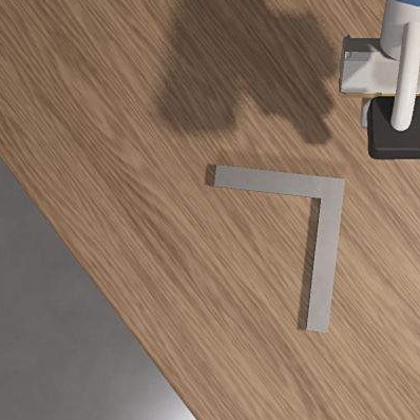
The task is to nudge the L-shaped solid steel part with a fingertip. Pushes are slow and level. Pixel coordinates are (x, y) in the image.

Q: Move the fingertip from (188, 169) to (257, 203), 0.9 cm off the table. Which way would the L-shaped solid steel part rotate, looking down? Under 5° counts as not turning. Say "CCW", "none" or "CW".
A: none

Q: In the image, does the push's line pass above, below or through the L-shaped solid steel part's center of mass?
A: Through it

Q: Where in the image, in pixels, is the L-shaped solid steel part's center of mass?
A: (301, 224)
